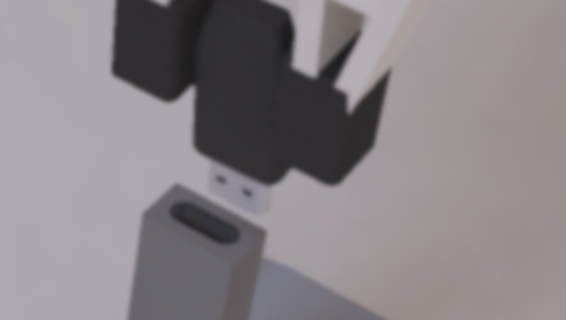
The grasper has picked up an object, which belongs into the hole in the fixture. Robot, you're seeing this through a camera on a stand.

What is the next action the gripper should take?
Swing the object's upper end 5° right and 5° away from the camera, pivoting on its bottom. Shift the object 3.5 mm left and 3.5 mm away from the camera. Then guide it straight in.
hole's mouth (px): [204, 223]
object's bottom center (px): [238, 199]
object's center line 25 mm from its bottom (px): [250, 41]
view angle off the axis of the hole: 48°
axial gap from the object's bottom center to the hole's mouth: 8.0 mm
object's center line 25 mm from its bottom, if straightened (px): [271, 32]
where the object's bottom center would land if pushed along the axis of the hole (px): [229, 247]
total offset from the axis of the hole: 5.0 mm
